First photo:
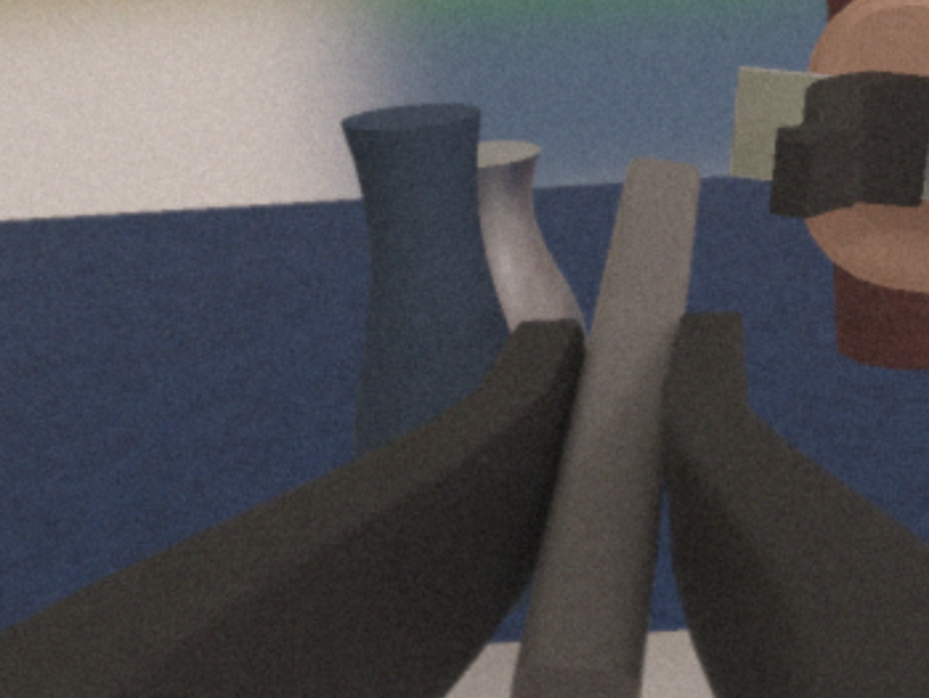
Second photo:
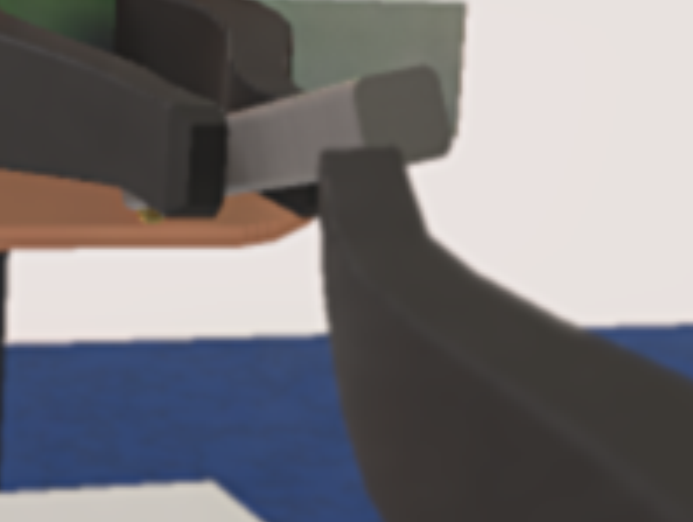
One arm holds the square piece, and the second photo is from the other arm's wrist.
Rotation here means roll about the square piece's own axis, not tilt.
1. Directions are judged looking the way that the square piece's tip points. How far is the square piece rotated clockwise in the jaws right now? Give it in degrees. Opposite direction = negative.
12
